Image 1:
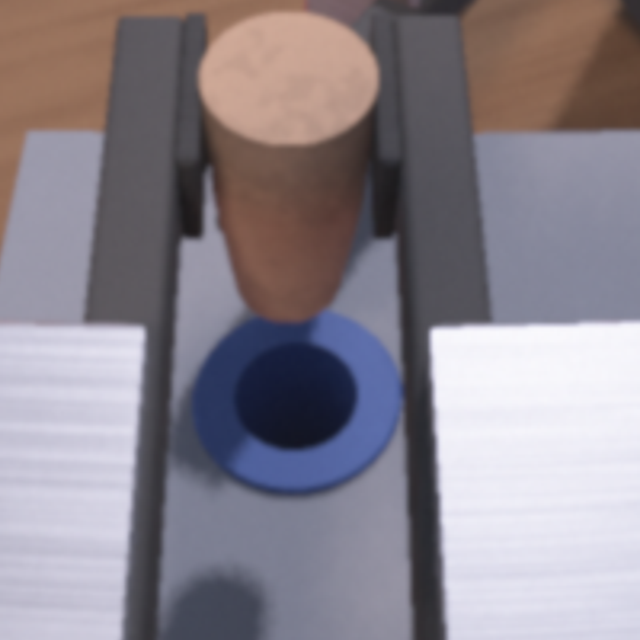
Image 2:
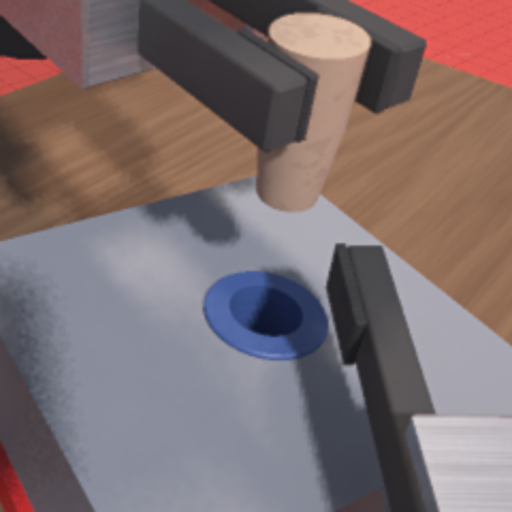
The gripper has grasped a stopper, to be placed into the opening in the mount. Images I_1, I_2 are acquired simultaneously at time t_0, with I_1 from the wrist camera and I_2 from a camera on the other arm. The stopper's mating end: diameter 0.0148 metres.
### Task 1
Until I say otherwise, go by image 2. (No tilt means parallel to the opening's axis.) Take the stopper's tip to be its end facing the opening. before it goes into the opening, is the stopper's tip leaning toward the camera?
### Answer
no

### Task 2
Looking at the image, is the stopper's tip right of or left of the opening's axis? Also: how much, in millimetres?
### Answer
Left, 1 mm

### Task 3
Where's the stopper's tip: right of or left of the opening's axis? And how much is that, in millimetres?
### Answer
Left, 1 mm
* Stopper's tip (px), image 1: x=288, y=277
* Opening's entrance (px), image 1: x=296, y=395
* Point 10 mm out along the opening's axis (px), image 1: x=290, y=356
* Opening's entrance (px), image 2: x=266, y=310
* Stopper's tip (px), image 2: x=286, y=193
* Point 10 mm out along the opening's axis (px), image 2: x=274, y=272
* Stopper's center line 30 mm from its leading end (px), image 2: x=317, y=44
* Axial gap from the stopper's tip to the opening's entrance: 29 mm
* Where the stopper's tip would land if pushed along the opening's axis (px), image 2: x=259, y=309
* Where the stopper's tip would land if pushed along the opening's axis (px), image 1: x=304, y=401

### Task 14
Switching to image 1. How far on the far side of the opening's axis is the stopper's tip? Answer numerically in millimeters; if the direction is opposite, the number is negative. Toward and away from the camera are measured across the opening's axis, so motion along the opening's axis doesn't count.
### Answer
-1
